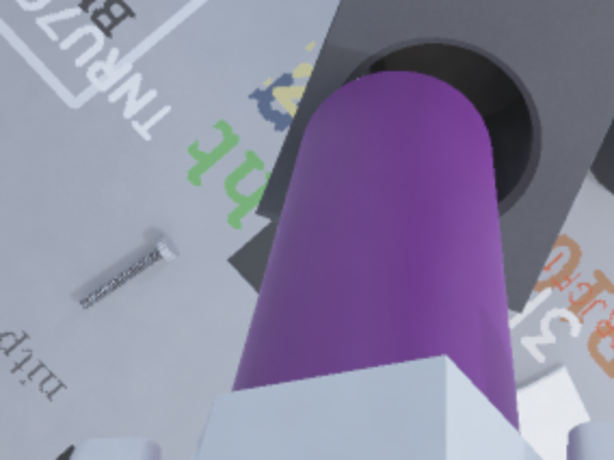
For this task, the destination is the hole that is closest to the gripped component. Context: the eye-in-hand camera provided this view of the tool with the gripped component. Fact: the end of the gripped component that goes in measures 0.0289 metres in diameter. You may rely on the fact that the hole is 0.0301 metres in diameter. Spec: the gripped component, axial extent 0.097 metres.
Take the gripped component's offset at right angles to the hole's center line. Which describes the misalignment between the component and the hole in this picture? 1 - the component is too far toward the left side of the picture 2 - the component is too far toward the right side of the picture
1
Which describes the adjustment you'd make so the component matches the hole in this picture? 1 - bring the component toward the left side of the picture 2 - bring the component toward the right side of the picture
2
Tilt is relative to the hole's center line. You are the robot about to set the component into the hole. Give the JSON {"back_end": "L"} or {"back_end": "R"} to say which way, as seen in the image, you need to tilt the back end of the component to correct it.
{"back_end": "L"}
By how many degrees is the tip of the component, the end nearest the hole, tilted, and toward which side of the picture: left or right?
6° to the left
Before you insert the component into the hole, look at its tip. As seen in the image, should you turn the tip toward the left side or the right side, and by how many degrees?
The right side, 6 degrees
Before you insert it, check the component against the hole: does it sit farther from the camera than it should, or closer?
Farther
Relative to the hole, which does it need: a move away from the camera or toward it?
toward
